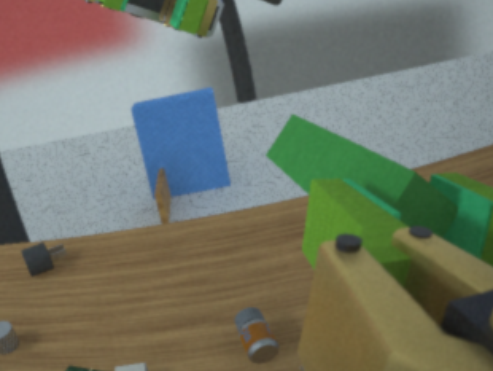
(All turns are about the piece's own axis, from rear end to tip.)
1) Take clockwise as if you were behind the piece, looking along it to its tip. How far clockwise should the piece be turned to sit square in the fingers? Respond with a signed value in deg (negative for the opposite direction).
-31

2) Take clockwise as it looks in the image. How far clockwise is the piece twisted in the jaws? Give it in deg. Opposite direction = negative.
31
